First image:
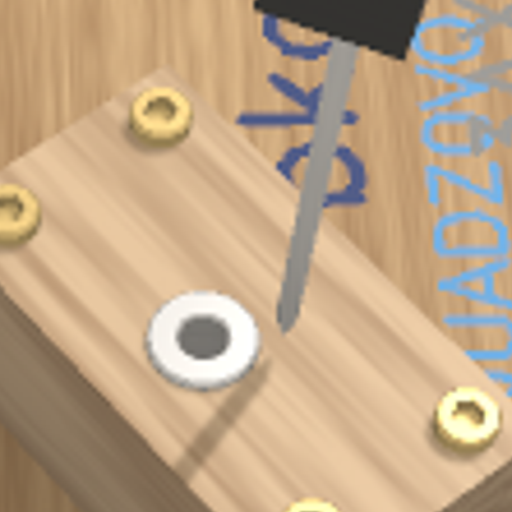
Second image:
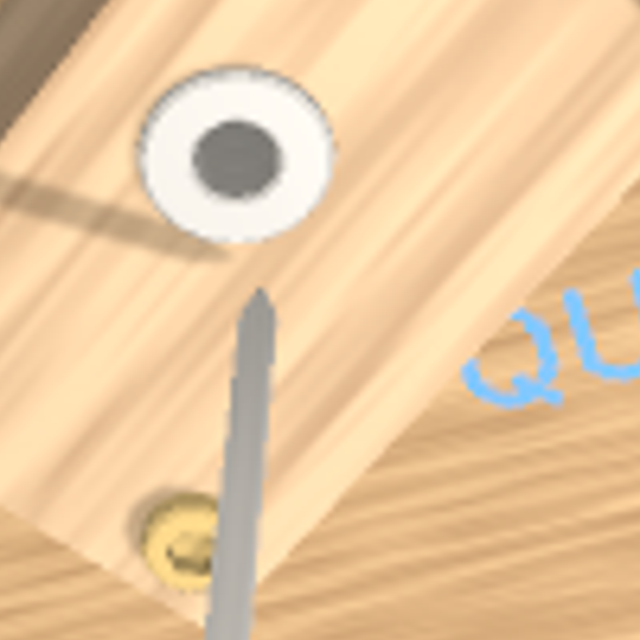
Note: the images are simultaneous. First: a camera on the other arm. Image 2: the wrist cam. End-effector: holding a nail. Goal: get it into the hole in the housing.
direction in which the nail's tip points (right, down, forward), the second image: [0.20, -0.51, 0.84]
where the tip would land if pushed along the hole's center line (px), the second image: (260, 276)
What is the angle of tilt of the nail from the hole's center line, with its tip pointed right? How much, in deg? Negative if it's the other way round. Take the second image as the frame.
4
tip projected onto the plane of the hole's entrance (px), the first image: (281, 341)
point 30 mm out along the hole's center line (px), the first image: (223, 131)
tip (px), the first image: (283, 333)
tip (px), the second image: (261, 288)
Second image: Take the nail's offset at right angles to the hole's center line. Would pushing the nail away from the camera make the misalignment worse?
Yes
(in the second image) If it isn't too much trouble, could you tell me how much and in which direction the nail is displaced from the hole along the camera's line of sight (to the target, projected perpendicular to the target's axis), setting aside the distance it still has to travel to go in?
7.6 mm away from the camera
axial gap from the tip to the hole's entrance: 1.4 mm
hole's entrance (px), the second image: (236, 162)
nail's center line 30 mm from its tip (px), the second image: (229, 617)
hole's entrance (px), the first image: (203, 336)
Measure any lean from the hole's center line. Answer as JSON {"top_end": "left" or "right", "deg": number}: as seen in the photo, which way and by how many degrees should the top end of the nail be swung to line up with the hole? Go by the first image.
{"top_end": "left", "deg": 2}
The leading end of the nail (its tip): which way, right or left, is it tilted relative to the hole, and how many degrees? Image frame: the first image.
Left, 2°
